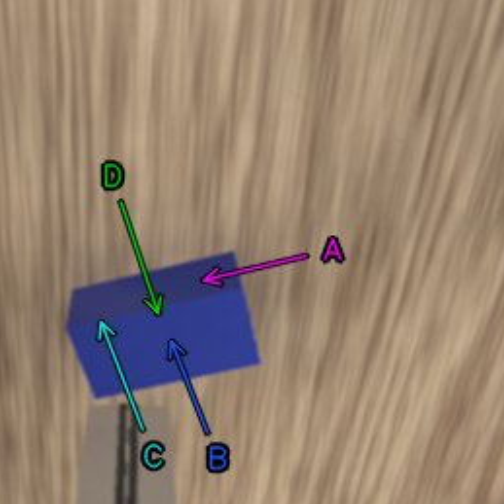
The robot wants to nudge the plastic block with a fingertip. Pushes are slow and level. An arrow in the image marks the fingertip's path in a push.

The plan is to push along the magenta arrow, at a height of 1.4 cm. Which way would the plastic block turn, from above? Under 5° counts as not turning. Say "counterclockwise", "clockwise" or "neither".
counterclockwise
